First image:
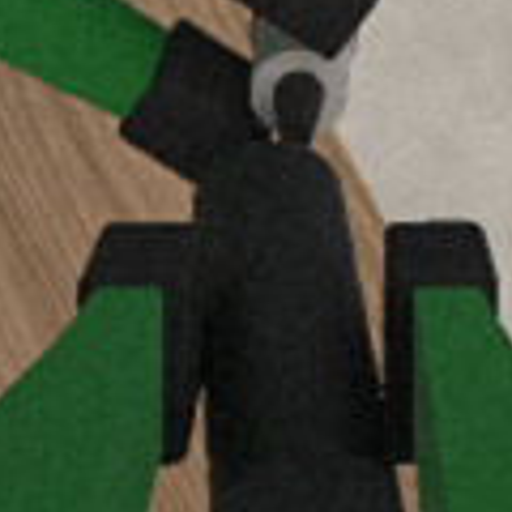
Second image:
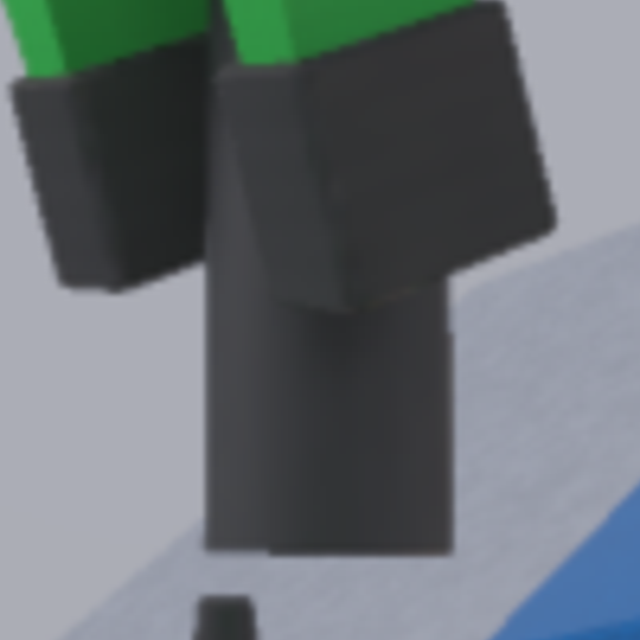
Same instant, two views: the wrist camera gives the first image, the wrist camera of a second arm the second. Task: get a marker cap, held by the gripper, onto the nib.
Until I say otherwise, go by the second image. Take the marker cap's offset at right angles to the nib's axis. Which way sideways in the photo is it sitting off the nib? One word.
right
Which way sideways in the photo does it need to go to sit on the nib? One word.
left
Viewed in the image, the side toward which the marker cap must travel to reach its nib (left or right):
Left
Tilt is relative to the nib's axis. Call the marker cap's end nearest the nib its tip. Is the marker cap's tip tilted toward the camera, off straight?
Yes.
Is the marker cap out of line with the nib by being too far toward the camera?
No
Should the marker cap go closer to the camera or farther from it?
Closer
